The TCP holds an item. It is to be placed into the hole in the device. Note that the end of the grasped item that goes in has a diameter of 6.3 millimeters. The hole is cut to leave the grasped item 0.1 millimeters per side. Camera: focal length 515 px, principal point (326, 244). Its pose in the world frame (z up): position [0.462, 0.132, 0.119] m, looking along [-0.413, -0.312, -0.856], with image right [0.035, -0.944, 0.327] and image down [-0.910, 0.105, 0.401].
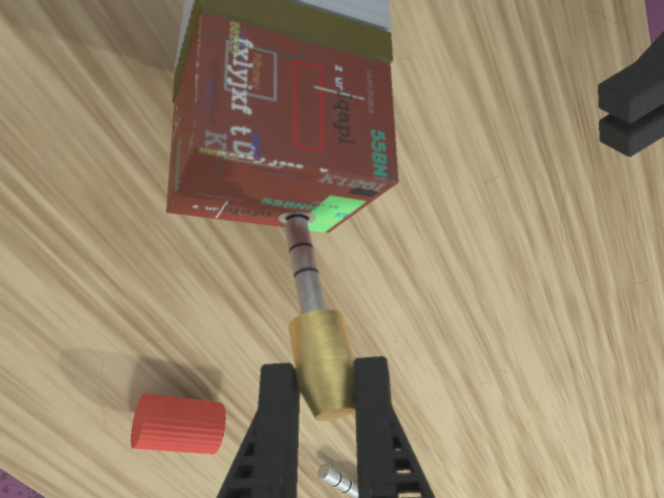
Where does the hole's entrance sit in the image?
(297, 218)
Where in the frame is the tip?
(295, 221)
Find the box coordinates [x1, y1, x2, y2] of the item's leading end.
[287, 216, 303, 226]
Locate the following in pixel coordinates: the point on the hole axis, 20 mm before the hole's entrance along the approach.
(297, 291)
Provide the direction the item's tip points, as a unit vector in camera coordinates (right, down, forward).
[-0.19, -0.82, 0.53]
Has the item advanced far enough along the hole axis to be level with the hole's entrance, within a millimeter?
yes
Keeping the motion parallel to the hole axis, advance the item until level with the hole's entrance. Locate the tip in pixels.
(295, 218)
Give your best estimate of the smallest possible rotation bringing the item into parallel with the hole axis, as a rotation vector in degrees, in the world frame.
[-6, -17, -2]
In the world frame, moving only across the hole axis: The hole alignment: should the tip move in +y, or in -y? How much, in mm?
-y, 0.5 mm
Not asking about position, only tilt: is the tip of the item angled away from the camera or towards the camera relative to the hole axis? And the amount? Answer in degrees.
away, 16°
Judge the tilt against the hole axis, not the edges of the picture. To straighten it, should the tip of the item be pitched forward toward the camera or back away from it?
The tip should be pitched forward toward the camera.
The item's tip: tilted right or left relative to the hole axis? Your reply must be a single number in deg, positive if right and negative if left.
-9
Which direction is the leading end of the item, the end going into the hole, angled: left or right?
left
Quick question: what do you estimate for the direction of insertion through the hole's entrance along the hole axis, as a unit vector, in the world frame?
[0.75, -0.17, -0.64]
